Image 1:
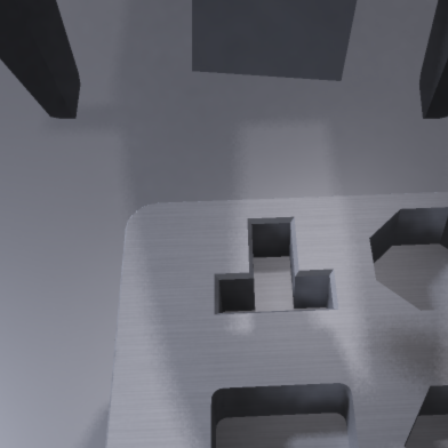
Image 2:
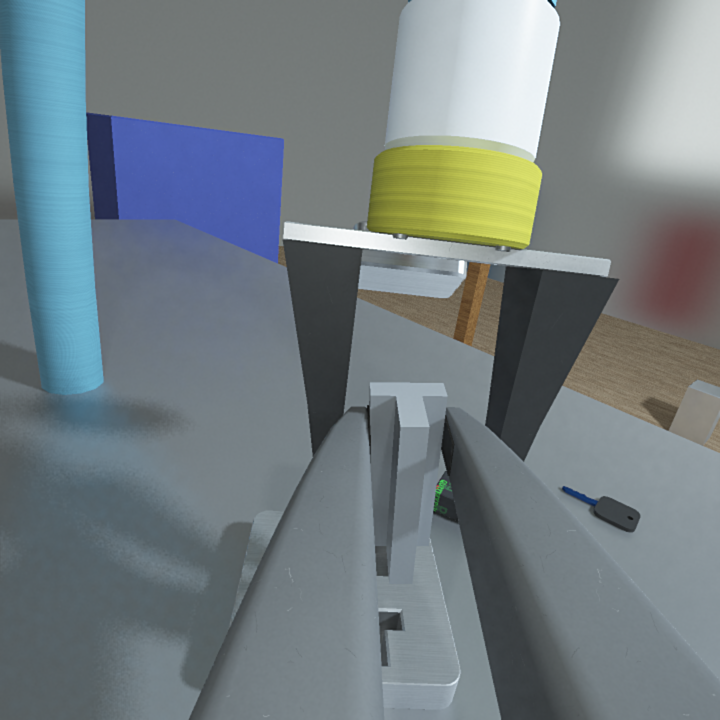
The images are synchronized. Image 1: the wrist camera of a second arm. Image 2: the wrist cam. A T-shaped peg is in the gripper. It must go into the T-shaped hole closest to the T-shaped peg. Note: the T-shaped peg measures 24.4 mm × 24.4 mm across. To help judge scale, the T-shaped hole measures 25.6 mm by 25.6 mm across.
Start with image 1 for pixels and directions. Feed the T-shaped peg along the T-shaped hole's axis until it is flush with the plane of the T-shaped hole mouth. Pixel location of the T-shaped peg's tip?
x=268, y=237
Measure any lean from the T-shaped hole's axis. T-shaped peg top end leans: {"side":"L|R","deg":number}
{"side":"R","deg":6}
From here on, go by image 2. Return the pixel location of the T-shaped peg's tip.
x=397, y=555
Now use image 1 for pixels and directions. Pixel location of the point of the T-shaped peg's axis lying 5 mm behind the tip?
x=268, y=8
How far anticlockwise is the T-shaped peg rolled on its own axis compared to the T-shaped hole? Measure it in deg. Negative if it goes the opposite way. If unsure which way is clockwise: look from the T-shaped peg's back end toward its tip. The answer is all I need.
-1
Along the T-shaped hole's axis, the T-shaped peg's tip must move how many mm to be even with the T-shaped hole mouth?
55 mm
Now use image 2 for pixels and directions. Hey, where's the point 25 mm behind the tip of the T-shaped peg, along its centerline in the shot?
x=401, y=506
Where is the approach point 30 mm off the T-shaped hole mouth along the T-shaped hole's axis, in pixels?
x=384, y=585
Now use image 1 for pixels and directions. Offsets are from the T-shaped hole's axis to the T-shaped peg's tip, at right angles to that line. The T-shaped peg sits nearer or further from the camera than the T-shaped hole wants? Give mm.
Further, 8 mm.
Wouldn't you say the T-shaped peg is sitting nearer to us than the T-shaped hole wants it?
No
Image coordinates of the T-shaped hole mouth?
x=273, y=262
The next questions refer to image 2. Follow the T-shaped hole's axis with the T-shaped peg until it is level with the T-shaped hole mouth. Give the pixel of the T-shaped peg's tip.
x=378, y=652
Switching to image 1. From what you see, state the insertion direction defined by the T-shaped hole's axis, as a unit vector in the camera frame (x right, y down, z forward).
[0.01, 0.56, 0.83]
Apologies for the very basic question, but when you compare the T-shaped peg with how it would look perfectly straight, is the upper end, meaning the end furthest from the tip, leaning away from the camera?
Yes
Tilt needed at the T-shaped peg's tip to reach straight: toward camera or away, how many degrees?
Away, 5°
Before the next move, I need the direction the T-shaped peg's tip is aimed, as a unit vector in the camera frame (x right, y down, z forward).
[-0.09, 0.63, 0.77]
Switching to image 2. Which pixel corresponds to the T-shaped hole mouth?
x=374, y=635
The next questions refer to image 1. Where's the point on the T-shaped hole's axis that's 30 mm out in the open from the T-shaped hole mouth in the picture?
x=273, y=169
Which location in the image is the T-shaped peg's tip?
x=265, y=35
